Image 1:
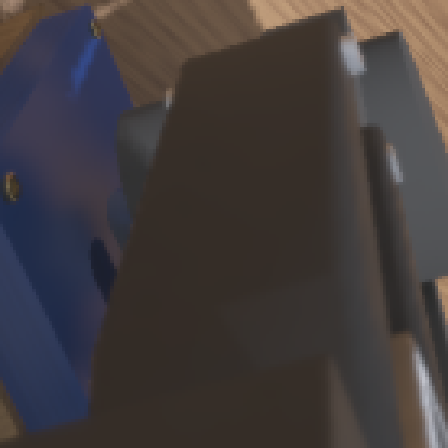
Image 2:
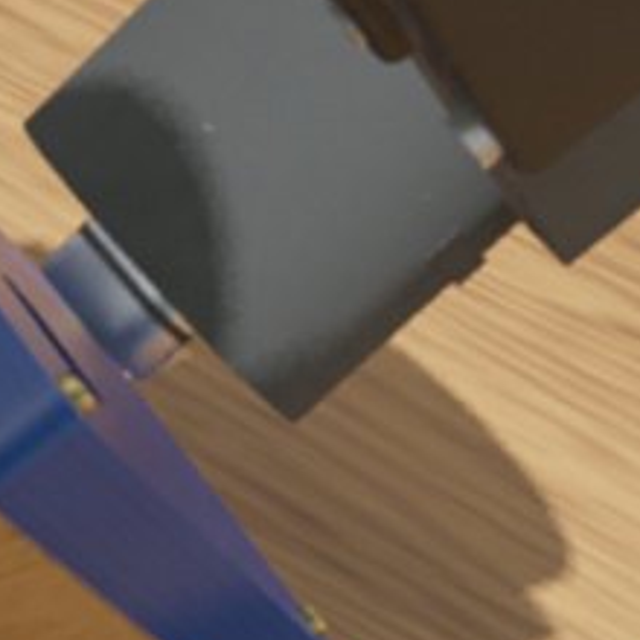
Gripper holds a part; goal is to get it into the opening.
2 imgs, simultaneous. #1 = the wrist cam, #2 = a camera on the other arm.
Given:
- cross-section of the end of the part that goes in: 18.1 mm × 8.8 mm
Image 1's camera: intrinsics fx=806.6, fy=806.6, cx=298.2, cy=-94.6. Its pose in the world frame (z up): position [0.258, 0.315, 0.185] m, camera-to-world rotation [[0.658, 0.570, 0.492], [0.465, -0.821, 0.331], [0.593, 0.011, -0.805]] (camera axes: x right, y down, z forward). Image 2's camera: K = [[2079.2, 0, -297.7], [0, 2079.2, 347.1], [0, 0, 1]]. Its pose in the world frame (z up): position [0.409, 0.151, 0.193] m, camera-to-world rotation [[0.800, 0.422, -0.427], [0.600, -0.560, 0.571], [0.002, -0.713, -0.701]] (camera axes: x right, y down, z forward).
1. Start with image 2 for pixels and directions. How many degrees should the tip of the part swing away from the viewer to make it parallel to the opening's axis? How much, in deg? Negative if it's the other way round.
-4

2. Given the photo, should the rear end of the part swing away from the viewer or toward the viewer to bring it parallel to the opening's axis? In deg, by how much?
4° away

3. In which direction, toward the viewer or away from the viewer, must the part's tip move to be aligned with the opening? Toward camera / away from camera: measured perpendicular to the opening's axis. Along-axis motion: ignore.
toward

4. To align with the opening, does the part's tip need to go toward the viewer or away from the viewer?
toward

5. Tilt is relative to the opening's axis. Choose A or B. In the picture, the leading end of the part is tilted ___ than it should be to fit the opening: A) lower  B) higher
A

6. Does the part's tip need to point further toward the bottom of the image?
No
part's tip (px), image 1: [126, 234]
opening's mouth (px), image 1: [110, 285]
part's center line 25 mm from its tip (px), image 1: [249, 201]
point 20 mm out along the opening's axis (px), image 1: [214, 252]
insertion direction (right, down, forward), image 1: [-0.95, 0.31, 0.05]
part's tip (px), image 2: [90, 323]
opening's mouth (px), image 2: [51, 337]
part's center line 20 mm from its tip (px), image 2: [233, 188]
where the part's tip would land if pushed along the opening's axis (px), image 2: [65, 343]
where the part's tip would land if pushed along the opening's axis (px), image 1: [110, 239]
